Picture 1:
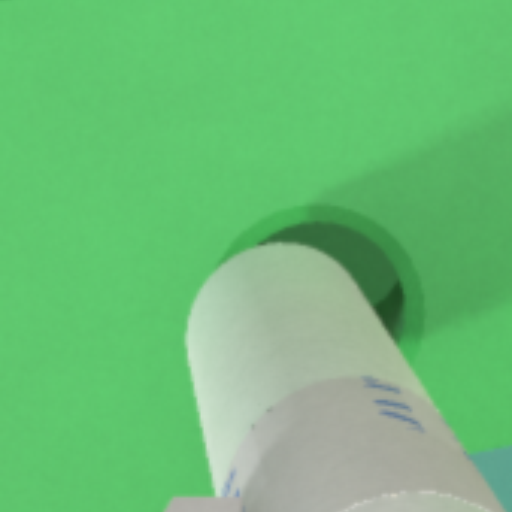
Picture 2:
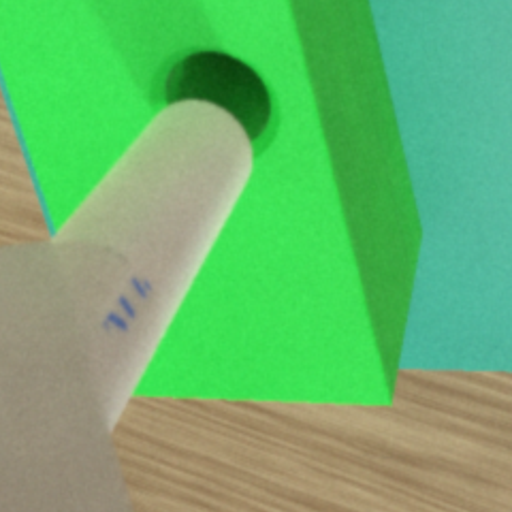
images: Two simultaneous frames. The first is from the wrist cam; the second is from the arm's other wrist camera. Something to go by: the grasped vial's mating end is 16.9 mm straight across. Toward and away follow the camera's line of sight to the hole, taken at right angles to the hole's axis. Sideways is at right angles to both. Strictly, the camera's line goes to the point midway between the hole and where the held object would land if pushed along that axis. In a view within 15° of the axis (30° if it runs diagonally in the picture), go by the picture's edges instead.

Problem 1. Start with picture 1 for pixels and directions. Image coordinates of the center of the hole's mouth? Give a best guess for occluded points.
(315, 315)
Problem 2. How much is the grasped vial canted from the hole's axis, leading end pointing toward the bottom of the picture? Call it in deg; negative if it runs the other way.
-2.1
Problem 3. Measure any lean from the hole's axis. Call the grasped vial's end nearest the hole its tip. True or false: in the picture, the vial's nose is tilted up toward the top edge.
True
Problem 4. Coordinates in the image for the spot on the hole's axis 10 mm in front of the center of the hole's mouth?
(309, 336)
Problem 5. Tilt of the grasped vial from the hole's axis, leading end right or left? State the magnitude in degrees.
Left, 10.0°
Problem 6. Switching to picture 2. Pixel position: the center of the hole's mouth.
(213, 106)
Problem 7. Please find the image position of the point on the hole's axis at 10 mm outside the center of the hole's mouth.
(195, 138)
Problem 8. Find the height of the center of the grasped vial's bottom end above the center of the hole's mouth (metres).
0.008 m
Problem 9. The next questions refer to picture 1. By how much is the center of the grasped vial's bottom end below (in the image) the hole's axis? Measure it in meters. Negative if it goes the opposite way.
0.000
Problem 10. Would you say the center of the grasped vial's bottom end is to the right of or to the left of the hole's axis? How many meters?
Left, 0.003 m
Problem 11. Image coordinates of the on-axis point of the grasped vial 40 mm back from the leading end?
(330, 461)
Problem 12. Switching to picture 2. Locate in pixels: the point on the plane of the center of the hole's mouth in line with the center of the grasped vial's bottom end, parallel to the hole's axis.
(214, 123)
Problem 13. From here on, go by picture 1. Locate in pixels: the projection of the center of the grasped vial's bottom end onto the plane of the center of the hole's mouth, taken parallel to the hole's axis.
(283, 313)
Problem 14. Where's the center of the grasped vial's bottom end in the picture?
(277, 331)
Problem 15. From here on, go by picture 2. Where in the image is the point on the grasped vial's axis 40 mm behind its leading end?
(114, 273)
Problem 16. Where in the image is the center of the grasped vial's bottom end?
(199, 150)
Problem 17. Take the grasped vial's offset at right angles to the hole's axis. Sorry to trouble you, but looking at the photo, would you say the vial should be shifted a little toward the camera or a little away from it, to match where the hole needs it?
toward
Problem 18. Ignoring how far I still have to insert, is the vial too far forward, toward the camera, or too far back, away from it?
It's too far back.
